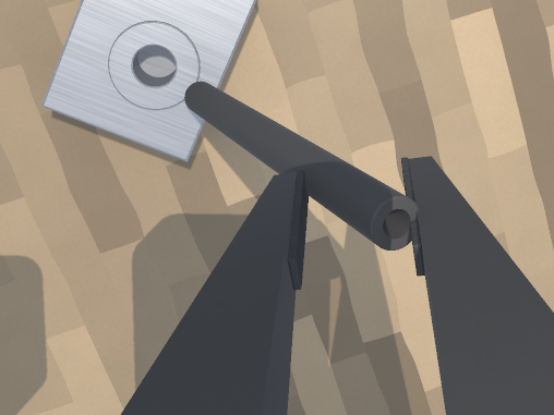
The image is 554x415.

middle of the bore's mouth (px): (154, 66)
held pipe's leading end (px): (200, 97)
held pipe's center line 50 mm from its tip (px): (264, 138)
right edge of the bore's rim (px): (175, 66)
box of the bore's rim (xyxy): [132, 45, 175, 87]
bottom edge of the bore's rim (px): (155, 87)
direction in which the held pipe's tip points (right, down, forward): [-0.43, -0.23, 0.87]
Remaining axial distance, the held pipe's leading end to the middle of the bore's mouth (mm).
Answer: Hard to tell from nearly end-on: roughly 0 to 19 mm. A side view would help.
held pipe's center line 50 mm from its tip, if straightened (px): (192, 151)
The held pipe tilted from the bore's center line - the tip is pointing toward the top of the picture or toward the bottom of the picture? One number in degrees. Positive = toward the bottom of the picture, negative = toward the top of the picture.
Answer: 2
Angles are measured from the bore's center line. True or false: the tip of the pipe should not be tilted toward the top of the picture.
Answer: False
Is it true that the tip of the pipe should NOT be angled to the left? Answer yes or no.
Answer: yes
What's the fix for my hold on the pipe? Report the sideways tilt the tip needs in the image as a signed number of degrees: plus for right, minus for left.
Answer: 17°
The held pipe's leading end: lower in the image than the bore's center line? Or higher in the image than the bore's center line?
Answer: lower
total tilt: 17°
